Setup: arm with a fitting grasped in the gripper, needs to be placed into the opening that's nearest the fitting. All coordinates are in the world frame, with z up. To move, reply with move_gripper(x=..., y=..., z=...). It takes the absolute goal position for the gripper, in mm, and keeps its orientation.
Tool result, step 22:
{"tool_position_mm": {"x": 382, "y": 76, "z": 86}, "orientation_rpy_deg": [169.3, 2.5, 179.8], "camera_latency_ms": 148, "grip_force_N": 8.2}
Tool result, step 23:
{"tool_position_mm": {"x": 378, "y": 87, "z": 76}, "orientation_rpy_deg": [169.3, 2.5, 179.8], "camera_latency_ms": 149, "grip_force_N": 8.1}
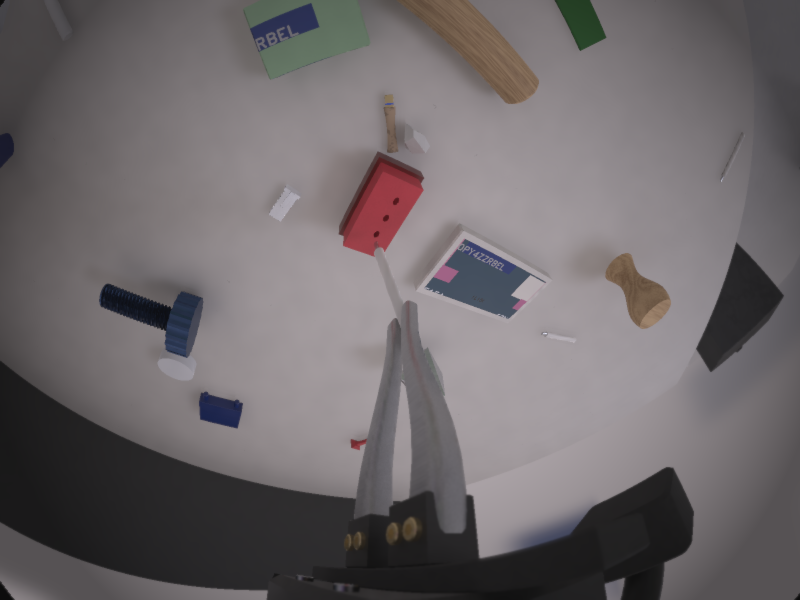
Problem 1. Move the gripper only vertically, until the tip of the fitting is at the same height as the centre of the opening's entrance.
move_gripper(x=378, y=87, z=69)
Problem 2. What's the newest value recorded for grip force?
8.1 N
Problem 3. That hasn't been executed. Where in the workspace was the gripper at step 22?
{"x": 382, "y": 76, "z": 86}
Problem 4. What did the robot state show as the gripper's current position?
{"x": 378, "y": 87, "z": 76}
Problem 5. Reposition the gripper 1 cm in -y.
move_gripper(x=378, y=77, z=76)
